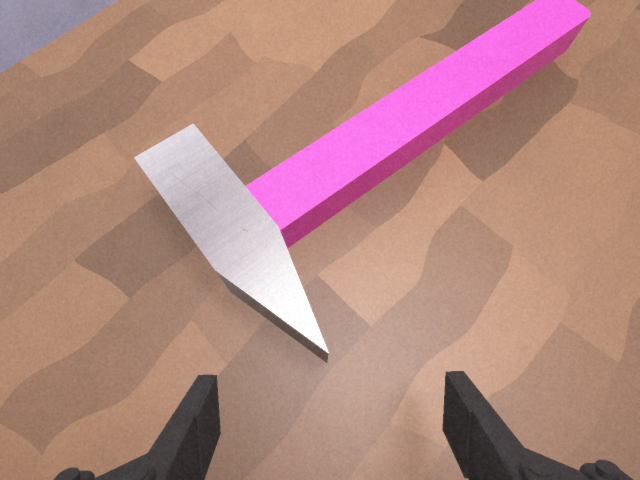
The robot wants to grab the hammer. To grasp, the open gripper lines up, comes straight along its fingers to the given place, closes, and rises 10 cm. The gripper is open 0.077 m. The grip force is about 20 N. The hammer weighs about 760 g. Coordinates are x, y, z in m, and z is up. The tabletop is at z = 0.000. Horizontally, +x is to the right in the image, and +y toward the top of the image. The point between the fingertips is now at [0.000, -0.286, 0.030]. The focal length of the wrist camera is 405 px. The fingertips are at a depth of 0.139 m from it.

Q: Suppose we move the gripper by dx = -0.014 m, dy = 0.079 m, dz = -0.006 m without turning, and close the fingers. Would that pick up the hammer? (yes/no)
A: no

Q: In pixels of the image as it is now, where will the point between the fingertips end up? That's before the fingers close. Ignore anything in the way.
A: [296, 207]

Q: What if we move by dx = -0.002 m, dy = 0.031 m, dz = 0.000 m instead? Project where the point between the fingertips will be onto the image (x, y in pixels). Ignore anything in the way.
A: [324, 312]

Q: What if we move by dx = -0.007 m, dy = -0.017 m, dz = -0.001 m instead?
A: [309, 460]

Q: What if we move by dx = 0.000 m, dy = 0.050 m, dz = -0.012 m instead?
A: [329, 274]

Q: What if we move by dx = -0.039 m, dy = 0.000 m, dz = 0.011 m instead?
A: [211, 401]
